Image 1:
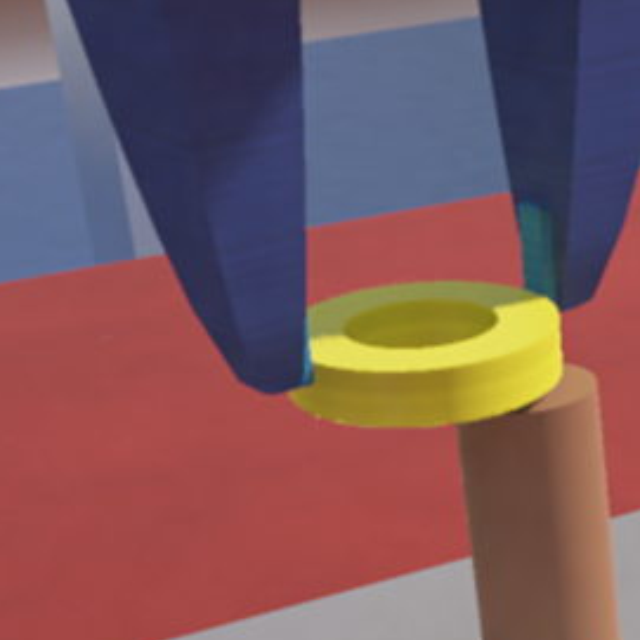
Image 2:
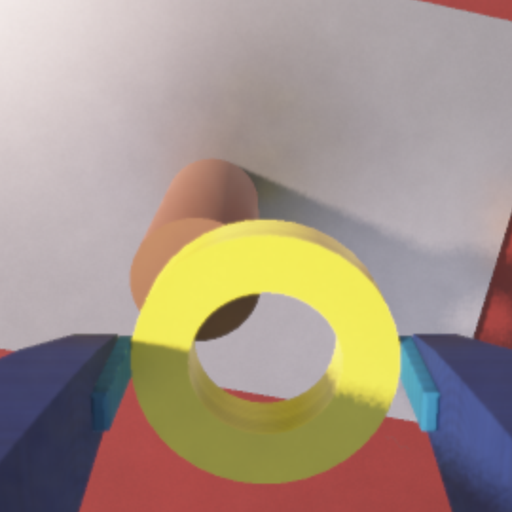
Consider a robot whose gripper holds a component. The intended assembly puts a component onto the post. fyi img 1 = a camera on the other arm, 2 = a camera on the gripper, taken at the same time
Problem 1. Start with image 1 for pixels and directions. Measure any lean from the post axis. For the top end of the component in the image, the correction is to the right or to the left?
left

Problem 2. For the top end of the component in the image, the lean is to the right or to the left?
right
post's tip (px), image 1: (524, 387)
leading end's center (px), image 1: (425, 378)
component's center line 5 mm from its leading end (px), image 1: (422, 344)
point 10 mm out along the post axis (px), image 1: (517, 319)
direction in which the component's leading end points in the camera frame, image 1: [0.04, 0.91, 0.40]
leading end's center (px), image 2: (265, 338)
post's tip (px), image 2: (196, 281)
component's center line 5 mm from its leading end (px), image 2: (265, 354)
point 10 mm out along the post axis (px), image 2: (190, 309)
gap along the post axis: 0.002 m
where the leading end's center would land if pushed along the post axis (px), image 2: (265, 331)
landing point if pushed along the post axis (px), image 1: (427, 394)

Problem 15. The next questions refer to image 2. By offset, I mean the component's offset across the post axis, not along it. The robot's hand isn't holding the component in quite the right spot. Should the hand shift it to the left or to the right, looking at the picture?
It should shift it to the left.

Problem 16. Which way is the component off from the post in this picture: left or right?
right
